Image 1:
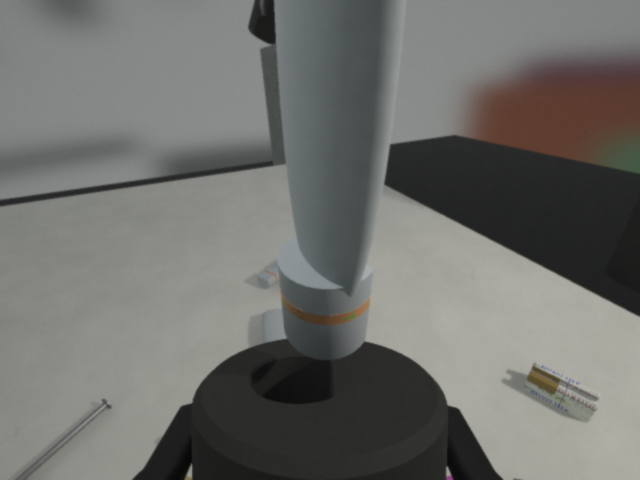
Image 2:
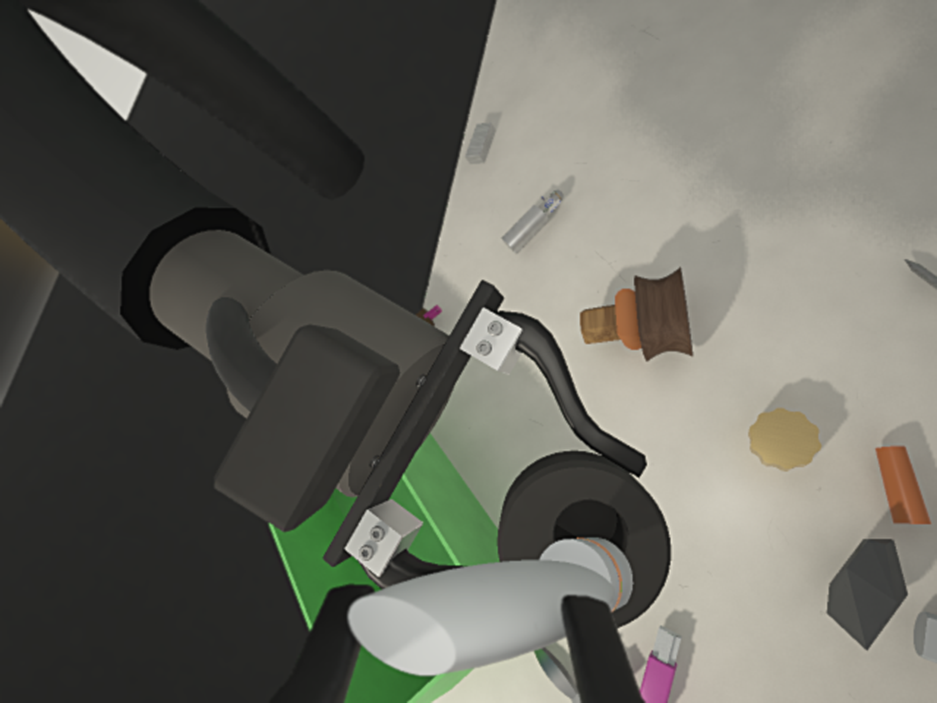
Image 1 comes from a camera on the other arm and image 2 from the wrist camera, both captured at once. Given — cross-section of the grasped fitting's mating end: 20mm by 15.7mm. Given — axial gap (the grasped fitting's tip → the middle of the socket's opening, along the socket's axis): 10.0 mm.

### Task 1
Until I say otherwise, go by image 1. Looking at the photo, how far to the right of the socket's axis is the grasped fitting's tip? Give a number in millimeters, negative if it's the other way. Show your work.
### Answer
Tip at [326, 325], socket at [300, 374]
Gap along the axis ≈ 10.0 mm
Pushed straight in, it lands at [325, 366]
Its miss has a component of 25.1 px right
Scale that way ≈ 4.28 px/mm
Offset = 25.1 / 4.28 = 5.9 mm
Answer: 5.9

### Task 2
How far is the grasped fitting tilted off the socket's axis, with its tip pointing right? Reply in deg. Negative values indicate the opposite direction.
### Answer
1

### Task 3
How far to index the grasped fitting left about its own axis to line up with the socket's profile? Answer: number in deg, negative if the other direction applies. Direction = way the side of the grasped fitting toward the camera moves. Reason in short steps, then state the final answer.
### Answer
Across its tip, its midline runs from [297, 337] to [352, 315]
Matched to the socket, that would run from [294, 325] to [357, 325]
So it's rolled about 27° right
Answer: 27

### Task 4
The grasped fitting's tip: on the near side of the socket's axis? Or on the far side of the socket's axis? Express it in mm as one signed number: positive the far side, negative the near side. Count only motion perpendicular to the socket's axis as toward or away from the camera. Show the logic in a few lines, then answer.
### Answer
Image 1: tip at [326, 325], socket at [300, 374]
Image 2: tip at [598, 574], socket at [590, 536]
Let g be the gap along the axis, d the offset away from image 1's camera, and s the offset to the right in image 1
s ≈ 5.9 mm
In image 1 it looks 10.6 mm out along the axis: 0.9 g + 0.44 d - 0.02 s = 10.6
In image 2 it looks -1.7 mm across the axis (right is positive): 0.66 d - 0.75 s = -1.7
Solving: g = 9.9 mm, d = 4.1 mm
Answer: 4.1

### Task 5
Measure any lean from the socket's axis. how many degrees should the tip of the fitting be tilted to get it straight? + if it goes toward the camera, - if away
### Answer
+31°

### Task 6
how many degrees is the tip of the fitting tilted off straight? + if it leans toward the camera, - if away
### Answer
-31°

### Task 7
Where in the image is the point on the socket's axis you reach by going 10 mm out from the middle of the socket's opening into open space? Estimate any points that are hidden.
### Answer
[300, 331]

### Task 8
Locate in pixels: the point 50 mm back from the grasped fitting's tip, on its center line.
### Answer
[328, 98]

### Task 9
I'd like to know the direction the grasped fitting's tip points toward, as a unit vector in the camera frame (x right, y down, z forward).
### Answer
[0.00, 0.84, 0.55]

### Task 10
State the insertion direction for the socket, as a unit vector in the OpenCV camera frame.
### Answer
[-0.01, 1.00, 0.04]

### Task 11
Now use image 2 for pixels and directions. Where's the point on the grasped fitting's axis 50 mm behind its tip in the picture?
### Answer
[519, 597]

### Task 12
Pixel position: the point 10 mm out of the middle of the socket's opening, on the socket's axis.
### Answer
[595, 549]

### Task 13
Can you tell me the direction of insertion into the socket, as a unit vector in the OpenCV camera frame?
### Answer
[0.13, 0.04, 0.99]

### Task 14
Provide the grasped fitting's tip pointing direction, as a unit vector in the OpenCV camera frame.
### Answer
[0.54, 0.29, 0.79]

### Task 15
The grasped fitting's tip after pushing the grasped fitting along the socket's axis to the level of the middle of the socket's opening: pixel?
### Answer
[593, 560]
